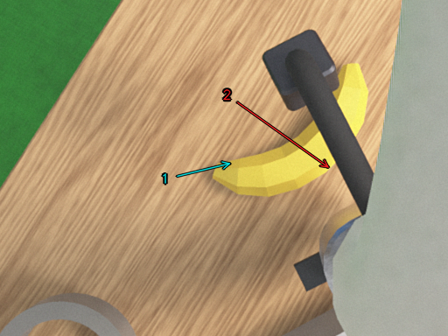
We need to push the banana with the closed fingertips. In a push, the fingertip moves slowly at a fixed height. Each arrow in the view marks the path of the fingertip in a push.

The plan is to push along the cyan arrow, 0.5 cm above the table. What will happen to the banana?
It slides along with almost no turn.
